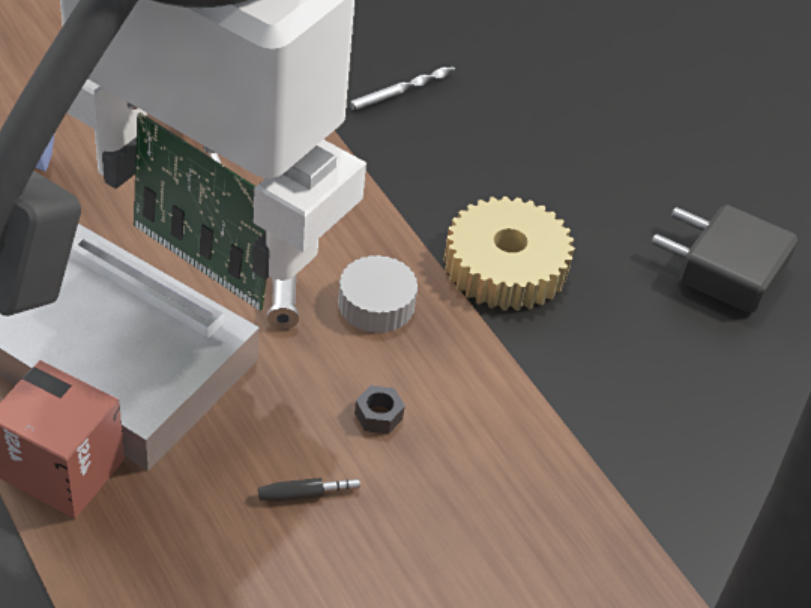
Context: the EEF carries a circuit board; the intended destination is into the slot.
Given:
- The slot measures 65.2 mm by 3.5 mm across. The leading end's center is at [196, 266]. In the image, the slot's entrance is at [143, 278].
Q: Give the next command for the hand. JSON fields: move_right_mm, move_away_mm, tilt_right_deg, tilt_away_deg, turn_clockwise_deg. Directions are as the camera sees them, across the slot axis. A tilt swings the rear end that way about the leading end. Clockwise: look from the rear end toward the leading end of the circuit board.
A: {"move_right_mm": -20.7, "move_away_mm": 6.6, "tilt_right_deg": -4, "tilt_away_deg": 1, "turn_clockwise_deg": -2}
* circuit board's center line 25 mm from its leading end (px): [200, 219]
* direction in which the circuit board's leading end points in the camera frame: [-0.07, 0.59, 0.81]
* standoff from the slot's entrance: 12.1 mm
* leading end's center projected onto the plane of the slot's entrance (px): [197, 288]
